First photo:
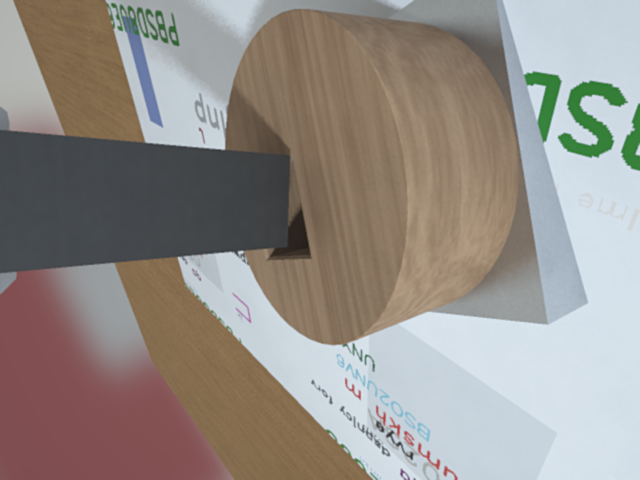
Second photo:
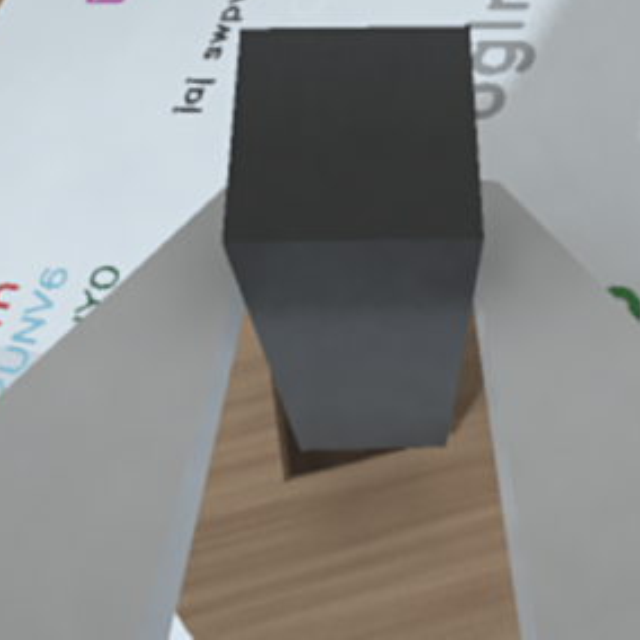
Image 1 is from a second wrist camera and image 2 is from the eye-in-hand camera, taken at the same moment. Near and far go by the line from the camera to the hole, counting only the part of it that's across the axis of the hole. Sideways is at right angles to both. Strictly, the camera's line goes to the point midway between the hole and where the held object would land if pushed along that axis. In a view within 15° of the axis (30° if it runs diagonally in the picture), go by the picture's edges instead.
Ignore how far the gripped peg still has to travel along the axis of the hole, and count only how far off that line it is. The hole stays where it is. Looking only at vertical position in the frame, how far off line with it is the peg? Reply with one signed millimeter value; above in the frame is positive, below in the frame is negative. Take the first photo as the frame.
+5.1 mm

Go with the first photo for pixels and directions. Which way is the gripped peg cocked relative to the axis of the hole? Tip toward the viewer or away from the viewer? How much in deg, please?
9° away

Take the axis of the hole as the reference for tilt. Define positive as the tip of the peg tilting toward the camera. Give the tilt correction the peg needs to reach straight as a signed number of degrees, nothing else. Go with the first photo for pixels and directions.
9

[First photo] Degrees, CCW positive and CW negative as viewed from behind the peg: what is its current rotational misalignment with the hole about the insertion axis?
-12°

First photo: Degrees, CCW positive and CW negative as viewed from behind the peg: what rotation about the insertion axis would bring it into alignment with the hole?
12°

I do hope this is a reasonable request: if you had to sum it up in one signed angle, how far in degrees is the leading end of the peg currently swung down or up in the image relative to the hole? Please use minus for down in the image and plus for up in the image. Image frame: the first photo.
-7°

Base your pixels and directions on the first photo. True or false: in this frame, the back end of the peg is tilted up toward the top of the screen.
True

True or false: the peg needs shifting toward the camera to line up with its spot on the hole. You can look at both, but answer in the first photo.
False

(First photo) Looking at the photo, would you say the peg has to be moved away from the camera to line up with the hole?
Yes
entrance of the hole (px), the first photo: [277, 213]
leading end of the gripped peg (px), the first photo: [262, 199]
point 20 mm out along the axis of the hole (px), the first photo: [218, 223]
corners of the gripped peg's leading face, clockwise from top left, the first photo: [239, 156], [290, 155], [287, 246], [238, 236]
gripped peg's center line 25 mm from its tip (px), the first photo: [185, 198]
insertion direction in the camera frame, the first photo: [0.82, -0.18, 0.54]
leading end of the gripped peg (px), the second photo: [373, 376]
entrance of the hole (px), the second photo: [350, 383]
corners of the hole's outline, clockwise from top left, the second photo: [270, 337], [406, 301], [439, 435], [288, 475]
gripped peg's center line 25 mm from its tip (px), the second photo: [370, 332]
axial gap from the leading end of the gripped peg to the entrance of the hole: 5.7 mm
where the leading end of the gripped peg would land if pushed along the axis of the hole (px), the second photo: [378, 388]
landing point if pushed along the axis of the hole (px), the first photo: [278, 196]
